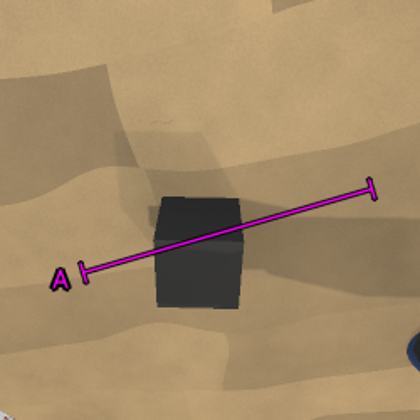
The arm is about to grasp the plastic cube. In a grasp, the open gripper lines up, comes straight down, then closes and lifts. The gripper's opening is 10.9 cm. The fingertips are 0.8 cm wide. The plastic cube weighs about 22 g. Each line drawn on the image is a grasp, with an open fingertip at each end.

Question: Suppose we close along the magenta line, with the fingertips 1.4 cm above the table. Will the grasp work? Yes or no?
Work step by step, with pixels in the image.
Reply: Open fingertips: (83, 272) and (371, 189)
Way in: clear.
The fingers overlap it by 1.5 cm from their tips.
Width at the pads: 3.3 cm
Once gripped, the pads press on it about 10° from head-on.
Weight: about 22 g
Center of mass: (199, 251), 0.5 cm horizontally from the middle of where it's gripped
The pads can hold that.
Answer: Yes
